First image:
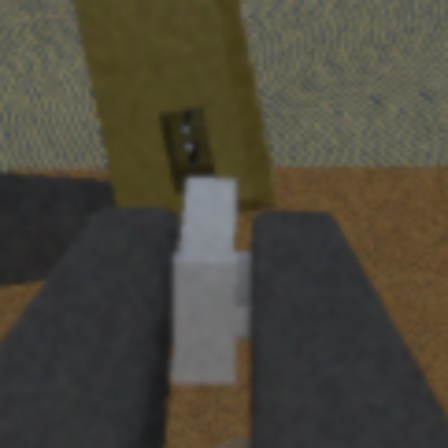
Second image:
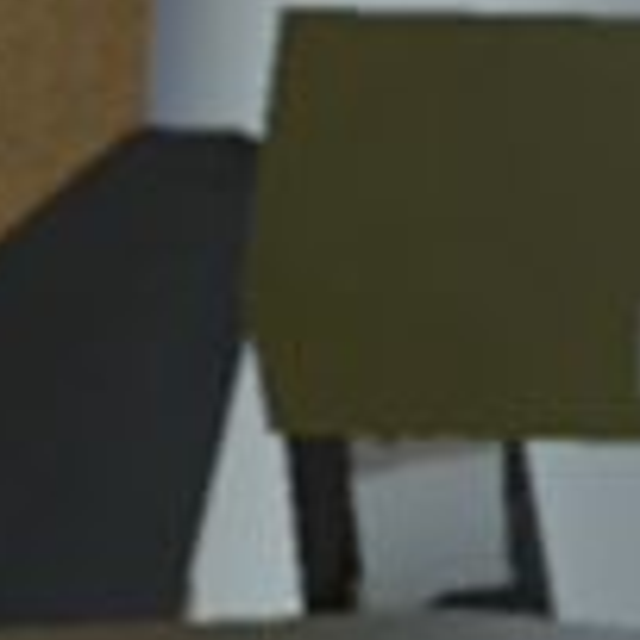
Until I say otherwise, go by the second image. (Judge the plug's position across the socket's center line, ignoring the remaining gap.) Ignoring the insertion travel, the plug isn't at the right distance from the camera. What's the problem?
It's too far from the camera.

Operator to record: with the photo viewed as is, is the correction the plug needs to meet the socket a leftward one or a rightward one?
Rightward

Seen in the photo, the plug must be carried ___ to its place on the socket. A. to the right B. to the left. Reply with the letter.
A

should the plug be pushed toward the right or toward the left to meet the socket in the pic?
toward the right
